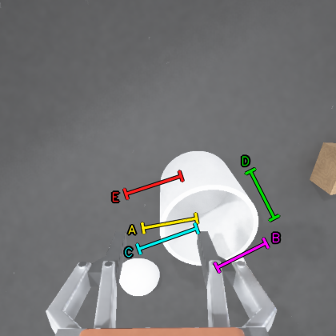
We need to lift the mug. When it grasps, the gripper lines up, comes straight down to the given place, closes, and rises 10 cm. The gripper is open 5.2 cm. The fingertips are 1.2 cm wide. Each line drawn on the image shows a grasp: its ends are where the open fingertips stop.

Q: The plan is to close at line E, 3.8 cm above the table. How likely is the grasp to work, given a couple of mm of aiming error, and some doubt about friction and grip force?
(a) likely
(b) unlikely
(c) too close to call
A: b
